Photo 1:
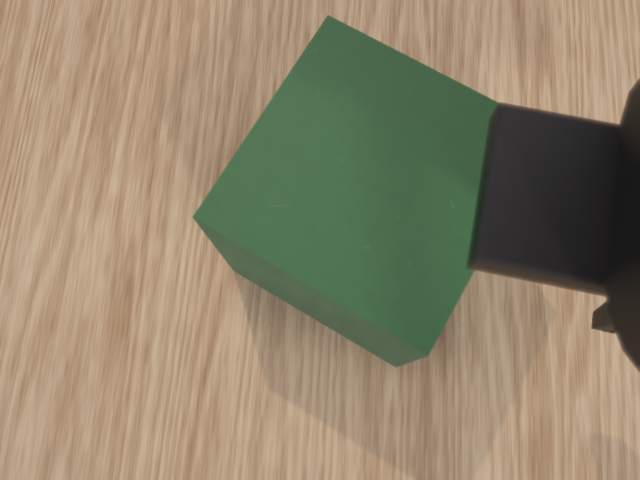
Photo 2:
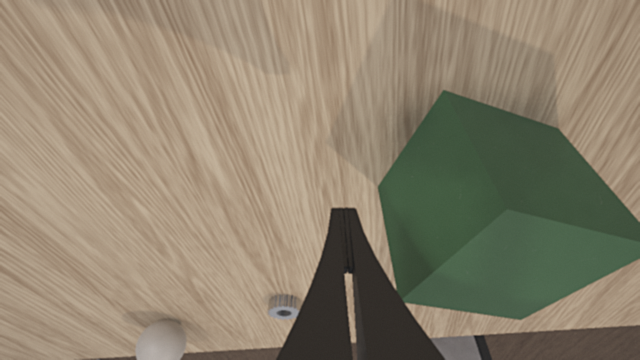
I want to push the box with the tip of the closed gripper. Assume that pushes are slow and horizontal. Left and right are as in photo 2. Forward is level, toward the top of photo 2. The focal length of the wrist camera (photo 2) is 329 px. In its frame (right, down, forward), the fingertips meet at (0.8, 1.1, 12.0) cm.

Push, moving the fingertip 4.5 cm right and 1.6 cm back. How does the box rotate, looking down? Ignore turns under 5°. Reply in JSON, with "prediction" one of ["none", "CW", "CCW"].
{"prediction": "none"}
